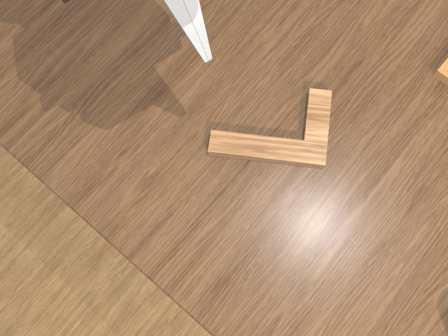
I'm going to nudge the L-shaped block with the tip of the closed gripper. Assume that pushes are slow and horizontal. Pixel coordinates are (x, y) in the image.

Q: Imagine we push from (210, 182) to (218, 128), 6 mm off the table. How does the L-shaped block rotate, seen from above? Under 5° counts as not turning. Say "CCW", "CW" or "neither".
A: CW
